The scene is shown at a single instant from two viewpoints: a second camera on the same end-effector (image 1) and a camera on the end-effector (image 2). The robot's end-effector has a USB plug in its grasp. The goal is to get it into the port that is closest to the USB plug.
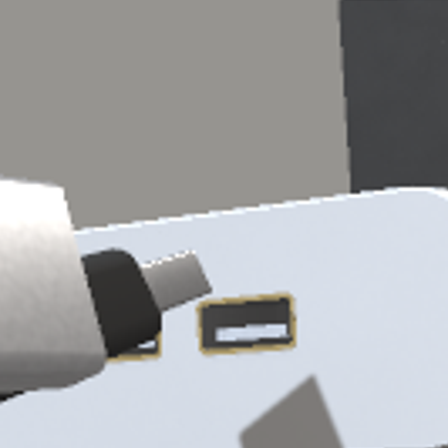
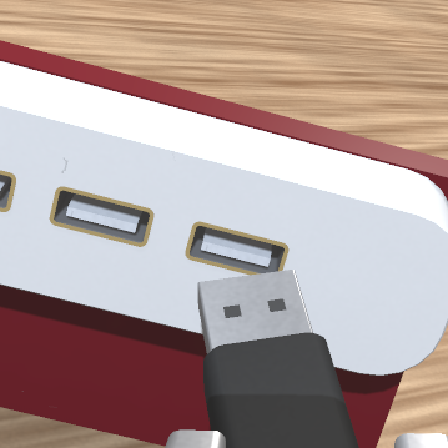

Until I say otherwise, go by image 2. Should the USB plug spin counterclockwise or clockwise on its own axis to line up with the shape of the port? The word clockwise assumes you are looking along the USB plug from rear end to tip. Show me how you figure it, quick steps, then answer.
Across its tip, its midline runs from (197, 293) to (294, 280)
Matched to the port, that would run from (199, 284) to (291, 290)
So it's rolled about 15° counterclockwise
Final answer: clockwise

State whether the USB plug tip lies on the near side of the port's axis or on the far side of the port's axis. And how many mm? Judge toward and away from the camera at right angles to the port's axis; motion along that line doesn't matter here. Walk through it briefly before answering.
Image 2: tip at (246, 287), port at (236, 251)
Image 1: tip at (151, 292), port at (245, 324)
Let g be the gap along the axis, d the offset away from image 2's camera, and s the offset to the right in image 2
s ≈ 1.9 mm
In image 2 it looks 4.1 mm out along the axis: 0.48 g + 0.88 d - 0.01 s = 4.1
In image 1 it looks 8.6 mm out along the axis: 0.67 g - 0.13 d - 0.73 s = 8.6
Solving: g = 14.3 mm, d = -3.1 mm
Final answer: 3.1 mm to the near side

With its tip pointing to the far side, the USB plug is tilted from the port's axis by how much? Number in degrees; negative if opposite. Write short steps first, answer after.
Tip at (246, 287)
20 mm back along its center line: (278, 420)
If it were straight, that would be at (233, 386)
The difference has a component of 36.1 px to the far side
At about 7.94 px/mm, that's 36.1 / 7.94 = 4.5 mm
Its rear end leans asin(4.5 / 20) = 13° that way, so its tip points to the near side
Final answer: -13

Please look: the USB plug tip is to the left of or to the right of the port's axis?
right
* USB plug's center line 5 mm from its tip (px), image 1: (124, 301)
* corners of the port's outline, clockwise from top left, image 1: (200, 305), (289, 297), (293, 343), (203, 350)
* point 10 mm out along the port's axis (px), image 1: (175, 326)
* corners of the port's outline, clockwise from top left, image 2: (197, 224), (285, 247), (275, 277), (188, 255)
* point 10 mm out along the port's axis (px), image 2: (231, 289)
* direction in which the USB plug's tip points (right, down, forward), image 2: [-0.22, -0.55, 0.80]
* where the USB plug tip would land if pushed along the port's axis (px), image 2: (253, 232)
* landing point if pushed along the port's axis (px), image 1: (254, 292)

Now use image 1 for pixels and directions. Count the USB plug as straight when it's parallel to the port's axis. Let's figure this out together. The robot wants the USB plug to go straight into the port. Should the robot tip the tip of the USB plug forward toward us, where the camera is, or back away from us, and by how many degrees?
Forward toward us, 18 degrees.

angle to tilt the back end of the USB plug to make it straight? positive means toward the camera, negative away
-18°
